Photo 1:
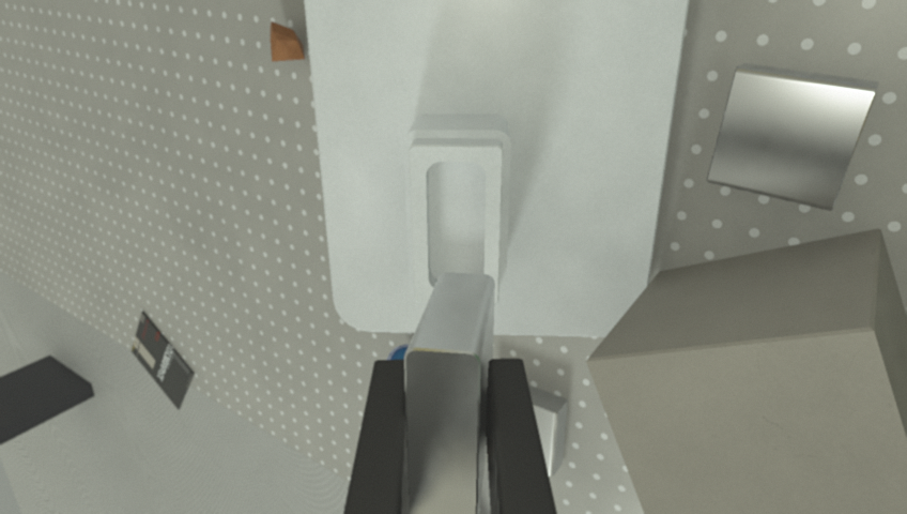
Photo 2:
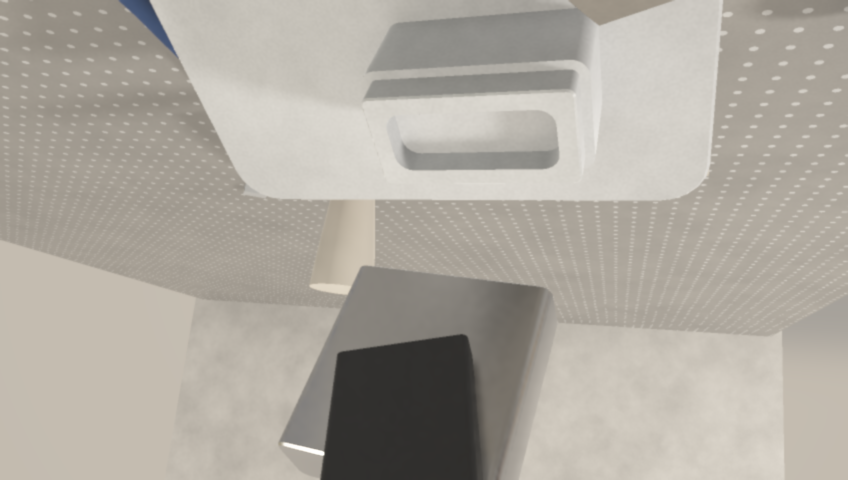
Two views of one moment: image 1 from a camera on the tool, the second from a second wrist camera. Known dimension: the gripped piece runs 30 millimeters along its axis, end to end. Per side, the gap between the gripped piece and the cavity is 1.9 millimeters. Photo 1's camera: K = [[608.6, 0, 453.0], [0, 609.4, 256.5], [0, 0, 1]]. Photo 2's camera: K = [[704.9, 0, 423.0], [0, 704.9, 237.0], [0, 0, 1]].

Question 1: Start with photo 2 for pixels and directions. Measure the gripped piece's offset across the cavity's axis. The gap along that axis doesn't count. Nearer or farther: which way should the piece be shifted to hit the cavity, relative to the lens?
Farther
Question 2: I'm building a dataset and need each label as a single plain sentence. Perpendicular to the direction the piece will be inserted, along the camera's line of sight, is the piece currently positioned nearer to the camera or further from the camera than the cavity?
It is positioned nearer to the camera.
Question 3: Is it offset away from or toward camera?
Toward
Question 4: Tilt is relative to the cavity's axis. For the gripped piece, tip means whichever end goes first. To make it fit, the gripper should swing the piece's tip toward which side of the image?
Left
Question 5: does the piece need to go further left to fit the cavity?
yes
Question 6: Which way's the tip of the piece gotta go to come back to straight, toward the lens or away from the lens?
Away
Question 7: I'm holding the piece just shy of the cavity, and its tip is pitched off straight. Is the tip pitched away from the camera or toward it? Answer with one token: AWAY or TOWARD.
TOWARD
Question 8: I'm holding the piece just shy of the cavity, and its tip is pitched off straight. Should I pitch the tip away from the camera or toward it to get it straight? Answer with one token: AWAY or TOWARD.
AWAY
